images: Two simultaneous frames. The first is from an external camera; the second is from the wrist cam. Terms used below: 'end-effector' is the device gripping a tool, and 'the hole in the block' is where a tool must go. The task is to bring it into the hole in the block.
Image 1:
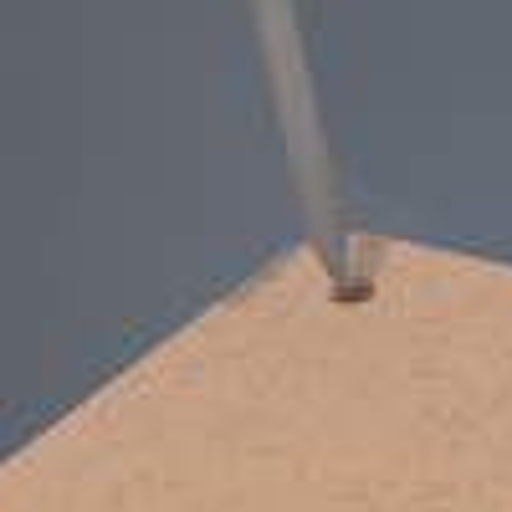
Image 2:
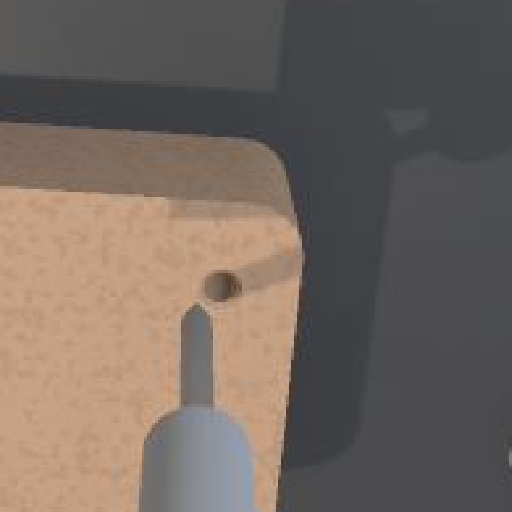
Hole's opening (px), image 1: [352, 291]
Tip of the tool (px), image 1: [340, 290]
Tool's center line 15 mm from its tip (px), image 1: [305, 142]
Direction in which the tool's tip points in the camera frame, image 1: [0.17, 0.81, 0.56]
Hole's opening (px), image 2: [220, 289]
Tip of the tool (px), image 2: [196, 305]
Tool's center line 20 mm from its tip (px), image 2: [196, 383]
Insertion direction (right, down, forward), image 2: [0.00, -0.38, 0.93]
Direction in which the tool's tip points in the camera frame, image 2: [0.01, -0.36, 0.93]
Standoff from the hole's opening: 0.0018 m
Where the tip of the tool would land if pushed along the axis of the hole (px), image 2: [196, 298]
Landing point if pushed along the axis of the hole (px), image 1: [344, 307]

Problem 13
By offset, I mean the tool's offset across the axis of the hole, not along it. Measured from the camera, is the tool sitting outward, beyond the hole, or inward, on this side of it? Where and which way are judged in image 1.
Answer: Inward

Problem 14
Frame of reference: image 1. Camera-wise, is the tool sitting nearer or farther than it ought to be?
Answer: nearer
